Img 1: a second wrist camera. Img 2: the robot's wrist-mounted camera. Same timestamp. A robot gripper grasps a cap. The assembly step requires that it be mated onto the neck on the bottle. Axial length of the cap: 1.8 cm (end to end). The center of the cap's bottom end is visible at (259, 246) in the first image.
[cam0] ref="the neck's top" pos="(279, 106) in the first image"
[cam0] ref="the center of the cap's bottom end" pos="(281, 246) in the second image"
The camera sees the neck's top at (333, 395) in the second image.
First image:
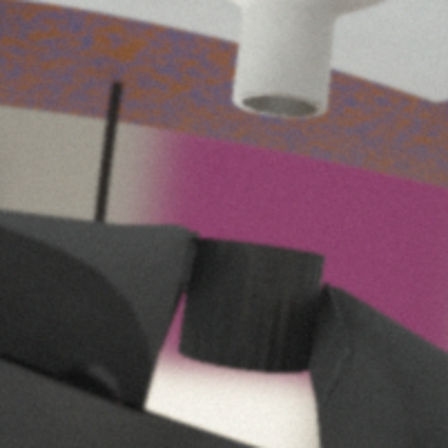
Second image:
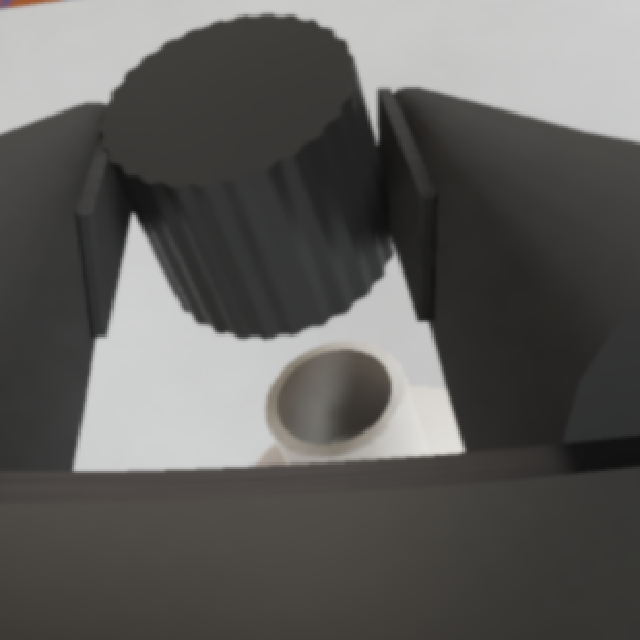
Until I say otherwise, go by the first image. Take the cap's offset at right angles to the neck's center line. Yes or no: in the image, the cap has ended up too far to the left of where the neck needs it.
Yes
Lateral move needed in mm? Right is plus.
0.8 mm
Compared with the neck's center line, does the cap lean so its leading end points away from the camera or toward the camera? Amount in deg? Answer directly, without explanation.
away, 2 deg
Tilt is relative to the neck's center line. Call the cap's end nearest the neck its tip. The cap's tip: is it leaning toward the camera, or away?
away
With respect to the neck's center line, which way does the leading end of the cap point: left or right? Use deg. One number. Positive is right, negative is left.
1
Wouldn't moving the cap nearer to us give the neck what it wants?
No
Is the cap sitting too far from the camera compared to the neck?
No
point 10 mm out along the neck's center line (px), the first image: (273, 166)
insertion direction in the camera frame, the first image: [0.11, -0.99, -0.05]
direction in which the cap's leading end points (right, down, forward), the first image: [0.13, -0.99, -0.02]
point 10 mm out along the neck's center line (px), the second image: (309, 335)
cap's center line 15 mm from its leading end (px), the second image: (235, 122)
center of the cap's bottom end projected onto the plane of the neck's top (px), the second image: (342, 397)
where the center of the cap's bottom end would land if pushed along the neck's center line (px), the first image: (274, 105)
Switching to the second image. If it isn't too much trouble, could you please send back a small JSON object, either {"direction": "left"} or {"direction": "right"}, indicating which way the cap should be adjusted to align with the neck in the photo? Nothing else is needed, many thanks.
{"direction": "left"}
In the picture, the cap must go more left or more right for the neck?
More left
